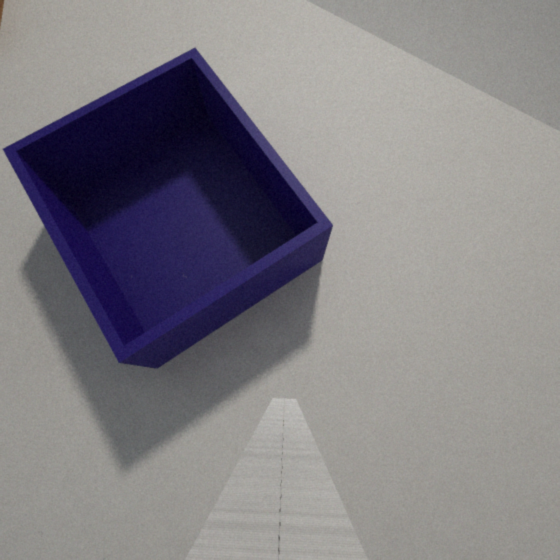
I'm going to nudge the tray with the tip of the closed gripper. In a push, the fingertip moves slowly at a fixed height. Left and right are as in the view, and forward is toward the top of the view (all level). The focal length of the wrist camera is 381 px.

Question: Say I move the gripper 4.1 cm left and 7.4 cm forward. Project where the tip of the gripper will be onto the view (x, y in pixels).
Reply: (177, 210)

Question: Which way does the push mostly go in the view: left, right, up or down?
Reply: up

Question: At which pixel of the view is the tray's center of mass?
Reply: (179, 214)

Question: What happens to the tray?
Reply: It slides along with almost no turn.

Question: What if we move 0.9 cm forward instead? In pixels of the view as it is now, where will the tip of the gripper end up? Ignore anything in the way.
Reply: (283, 385)
